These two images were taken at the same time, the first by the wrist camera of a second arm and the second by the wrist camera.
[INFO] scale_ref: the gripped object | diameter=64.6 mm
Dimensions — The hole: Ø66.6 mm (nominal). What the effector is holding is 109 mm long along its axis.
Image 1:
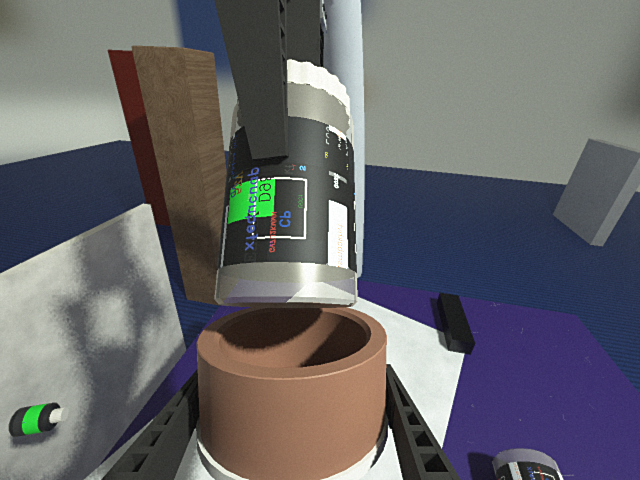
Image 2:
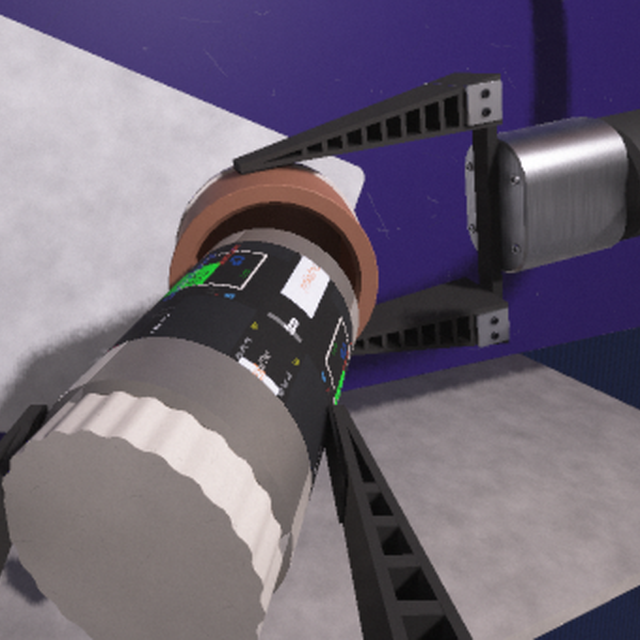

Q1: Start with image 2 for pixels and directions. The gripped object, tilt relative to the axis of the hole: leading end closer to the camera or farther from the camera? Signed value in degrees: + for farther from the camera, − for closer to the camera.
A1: 0
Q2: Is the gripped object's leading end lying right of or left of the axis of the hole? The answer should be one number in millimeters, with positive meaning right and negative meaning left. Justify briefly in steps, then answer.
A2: Leading end at (274,305), hole at (273,286)
Gap along the axis ≈ 10.5 mm
Pushed straight in, it lands at (272,293)
Its miss has a component of 1.5 px left
Scale that way ≈ 2.5 px/mm
Offset = 1.5 / 2.5 = 0.6 mm
=> -0.6
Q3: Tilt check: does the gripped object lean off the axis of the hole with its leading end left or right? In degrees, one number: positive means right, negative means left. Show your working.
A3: Leading end at (274,305)
50 mm back along its center line: (227,384)
If it were straight, that would be at (284,383)
The difference has a component of 57.5 px left
At about 3.35 px/mm, that's 57.5 / 3.35 = 17.2 mm
Its back end leans asin(17.2 / 50) = 20° that way, so its leading end points right
=> 20
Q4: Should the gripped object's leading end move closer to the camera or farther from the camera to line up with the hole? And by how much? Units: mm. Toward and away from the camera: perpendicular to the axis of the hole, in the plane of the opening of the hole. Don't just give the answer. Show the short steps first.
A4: Image 2: leading end at (274,305), hole at (273,286)
Image 1: leading end at (287,305), hole at (294,328)
Let g be the gap along the axis, d the offset away from image 2's camera, and s the offset to the right in image 2
s ≈ -0.6 mm
In image 2 it looks 7.3 mm out along the axis: 0.42 g + 0.91 d = 7.3
In image 1 it looks 10.2 mm out along the axis: 0.93 g + 0.04 d - 0.37 s = 10.2
Solving: g = 10.6 mm, d = 3.1 mm
=> 3.1 mm closer
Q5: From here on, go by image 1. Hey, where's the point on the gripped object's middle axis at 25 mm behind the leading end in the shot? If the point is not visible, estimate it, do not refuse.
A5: (289,253)
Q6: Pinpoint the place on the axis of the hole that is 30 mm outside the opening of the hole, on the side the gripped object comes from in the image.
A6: (293,264)
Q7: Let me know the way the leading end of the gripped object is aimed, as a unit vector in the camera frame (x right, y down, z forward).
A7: [-0.01, 0.97, -0.25]
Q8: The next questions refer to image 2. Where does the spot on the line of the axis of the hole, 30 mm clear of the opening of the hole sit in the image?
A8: (278,323)
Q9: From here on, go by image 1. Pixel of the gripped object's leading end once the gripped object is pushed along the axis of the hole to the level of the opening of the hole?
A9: (287,327)
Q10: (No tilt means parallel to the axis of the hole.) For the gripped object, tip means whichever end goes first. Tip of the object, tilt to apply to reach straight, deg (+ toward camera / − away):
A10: -20°
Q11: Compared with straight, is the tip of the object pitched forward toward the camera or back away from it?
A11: The tip is pitched forward toward the camera.
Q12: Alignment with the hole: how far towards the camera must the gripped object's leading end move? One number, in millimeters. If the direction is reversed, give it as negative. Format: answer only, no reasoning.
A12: 1.0
